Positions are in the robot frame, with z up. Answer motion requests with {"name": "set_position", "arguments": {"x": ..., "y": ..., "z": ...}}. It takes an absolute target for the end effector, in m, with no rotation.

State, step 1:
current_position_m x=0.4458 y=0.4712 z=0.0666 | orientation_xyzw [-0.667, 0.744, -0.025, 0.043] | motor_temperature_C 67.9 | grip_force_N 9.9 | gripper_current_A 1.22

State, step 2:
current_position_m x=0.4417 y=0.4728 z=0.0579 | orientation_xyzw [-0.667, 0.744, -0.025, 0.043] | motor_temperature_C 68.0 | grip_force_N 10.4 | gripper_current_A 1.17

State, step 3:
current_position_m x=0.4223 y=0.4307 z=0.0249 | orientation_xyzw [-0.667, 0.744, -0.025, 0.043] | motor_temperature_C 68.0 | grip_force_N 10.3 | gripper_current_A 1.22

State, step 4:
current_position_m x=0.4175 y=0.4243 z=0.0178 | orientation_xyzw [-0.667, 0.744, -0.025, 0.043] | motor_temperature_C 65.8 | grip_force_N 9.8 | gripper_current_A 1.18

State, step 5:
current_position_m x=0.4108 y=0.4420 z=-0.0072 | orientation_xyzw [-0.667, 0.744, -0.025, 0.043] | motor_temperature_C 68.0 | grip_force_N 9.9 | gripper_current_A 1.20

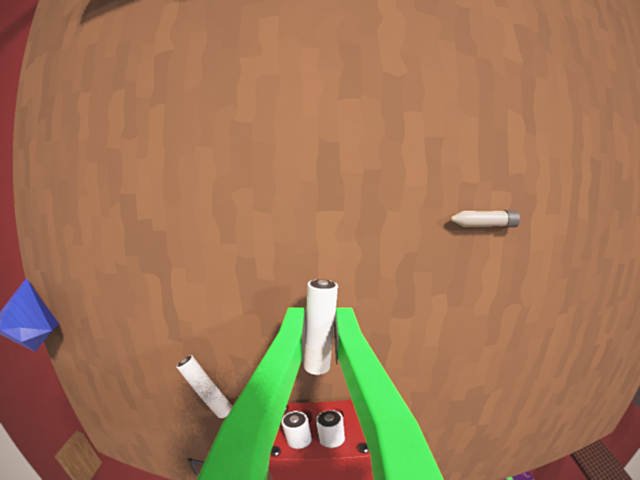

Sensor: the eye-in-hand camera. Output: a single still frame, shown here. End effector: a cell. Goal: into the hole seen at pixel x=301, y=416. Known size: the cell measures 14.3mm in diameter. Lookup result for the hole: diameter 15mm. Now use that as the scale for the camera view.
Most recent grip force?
9.9 N

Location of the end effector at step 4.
x=0.4175 y=0.4243 z=0.0178
